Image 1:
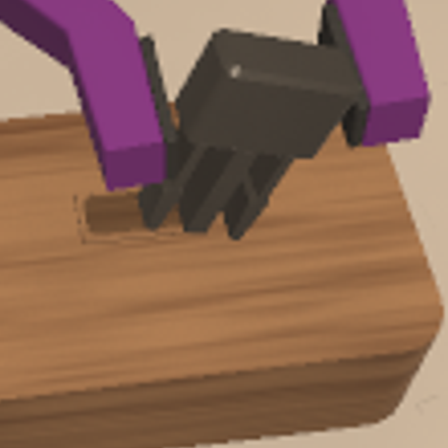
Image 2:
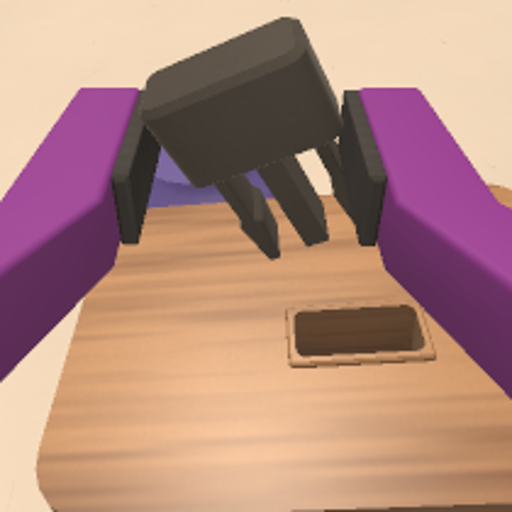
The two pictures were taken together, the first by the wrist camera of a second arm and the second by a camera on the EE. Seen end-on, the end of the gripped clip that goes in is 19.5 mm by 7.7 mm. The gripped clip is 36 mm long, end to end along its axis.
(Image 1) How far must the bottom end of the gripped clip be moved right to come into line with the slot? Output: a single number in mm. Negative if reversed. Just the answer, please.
-8.3
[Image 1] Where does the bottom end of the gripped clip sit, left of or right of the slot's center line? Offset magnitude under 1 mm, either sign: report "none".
right
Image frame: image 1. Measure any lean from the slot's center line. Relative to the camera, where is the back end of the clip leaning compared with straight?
Away from the camera
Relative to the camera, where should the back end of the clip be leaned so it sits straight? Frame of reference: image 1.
Toward the camera
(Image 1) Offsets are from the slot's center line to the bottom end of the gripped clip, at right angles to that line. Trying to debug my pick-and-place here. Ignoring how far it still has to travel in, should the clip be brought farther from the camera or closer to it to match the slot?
Farther
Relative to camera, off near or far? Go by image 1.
Near
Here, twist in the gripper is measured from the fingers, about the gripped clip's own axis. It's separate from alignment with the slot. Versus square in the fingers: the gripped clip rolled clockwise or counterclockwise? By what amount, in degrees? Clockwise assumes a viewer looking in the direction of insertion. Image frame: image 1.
counterclockwise, 2 degrees
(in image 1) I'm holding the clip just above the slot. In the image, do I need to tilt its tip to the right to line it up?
Yes
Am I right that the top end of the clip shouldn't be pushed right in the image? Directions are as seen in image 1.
Yes
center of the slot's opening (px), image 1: (140, 210)
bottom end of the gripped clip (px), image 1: (188, 218)
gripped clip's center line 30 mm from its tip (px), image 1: (270, 88)
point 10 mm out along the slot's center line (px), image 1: (145, 176)
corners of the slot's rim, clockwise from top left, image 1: (81, 197), (191, 185), (200, 223), (88, 235)
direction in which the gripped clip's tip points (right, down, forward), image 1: [-0.31, 0.62, 0.72]
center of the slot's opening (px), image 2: (356, 330)
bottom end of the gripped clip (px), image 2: (316, 226)
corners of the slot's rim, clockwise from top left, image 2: (292, 311), (414, 304), (427, 350), (296, 357)
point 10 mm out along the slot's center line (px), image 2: (357, 289)
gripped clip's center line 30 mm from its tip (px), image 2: (236, 97)
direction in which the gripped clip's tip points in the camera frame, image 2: [0.43, 0.69, 0.58]
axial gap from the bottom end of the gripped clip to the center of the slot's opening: 12.4 mm
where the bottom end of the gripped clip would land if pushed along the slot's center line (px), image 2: (318, 277)
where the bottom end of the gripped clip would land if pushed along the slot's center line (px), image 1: (180, 259)
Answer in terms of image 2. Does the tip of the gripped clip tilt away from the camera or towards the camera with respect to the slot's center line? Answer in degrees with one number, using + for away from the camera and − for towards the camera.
8
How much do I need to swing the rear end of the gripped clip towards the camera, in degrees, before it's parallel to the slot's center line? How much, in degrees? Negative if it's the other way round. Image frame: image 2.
-8
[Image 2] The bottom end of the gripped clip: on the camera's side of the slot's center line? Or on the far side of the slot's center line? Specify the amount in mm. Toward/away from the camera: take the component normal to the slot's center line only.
far side, 10.6 mm
